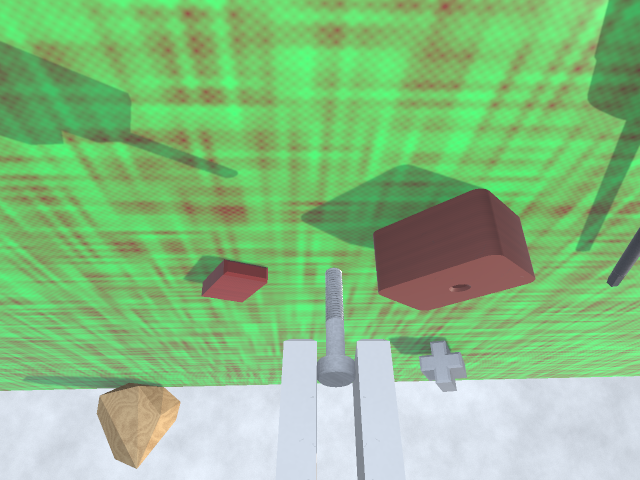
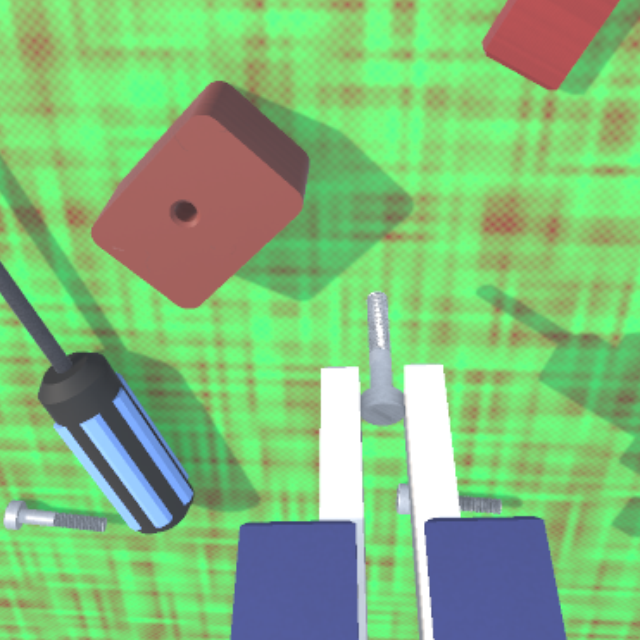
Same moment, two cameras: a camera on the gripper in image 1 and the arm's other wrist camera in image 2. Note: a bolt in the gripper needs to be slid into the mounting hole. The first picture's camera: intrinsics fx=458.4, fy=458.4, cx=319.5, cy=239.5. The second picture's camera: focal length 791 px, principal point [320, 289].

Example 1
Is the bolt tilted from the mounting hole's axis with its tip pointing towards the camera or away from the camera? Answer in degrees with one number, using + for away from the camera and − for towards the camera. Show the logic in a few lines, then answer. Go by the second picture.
Tip at [377, 297]
20 mm back along its center line: [381, 384]
If it were straight, that would be at [377, 362]
The difference has a component of 22.9 px away from the camera
At about 4.63 px/mm, that's 22.9 / 4.63 = 4.9 mm
Its tail end leans asin(4.9 / 20) = 14° that way, so its tip points towards the camera
Final answer: -14

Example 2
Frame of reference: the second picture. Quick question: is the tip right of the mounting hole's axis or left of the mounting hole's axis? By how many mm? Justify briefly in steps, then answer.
Tip at [377, 297], mounting hole at [185, 213]
Gap along the axis ≈ 1.9 mm
Pushed straight in, it lands at [377, 292]
Its miss has a component of 203.2 px right
Scale that way ≈ 5.33 px/mm
Offset = 203.2 / 5.33 = 38.1 mm
Final answer: 38.1 mm right

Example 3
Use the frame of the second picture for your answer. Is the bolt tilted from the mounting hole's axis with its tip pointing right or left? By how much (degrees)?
5° left

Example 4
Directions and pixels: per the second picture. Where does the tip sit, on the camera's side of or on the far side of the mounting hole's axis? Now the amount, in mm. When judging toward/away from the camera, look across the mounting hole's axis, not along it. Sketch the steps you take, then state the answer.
The second picture: tip at [377, 297], mounting hole at [185, 213]
The first picture: tip at [333, 272], mounting hole at [459, 288]
Let g be the gap along the axis, d the offset away from the second picture's camera, and s the offset to the right in the second picture
s ≈ 38.1 mm
In the second picture it looks 0.0 mm out along the axis: 0.5 g + 0.84 d - 0.22 s = 0.0
In the first picture it looks -7.5 mm out along the axis: 0.94 g - 0.28 d - 0.18 s = -7.5
Solving: g = 1.9 mm, d = 8.8 mm
Final answer: 8.8 mm to the far side
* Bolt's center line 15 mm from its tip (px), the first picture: [334, 328]
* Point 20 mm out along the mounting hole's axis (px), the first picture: [473, 363]
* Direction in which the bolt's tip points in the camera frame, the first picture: [0.00, -0.74, 0.67]
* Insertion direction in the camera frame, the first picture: [-0.03, -0.89, 0.45]
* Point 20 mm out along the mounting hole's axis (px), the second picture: [160, 270]
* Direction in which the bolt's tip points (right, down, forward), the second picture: [0.01, -0.74, 0.67]
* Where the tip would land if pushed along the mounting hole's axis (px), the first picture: [333, 264]
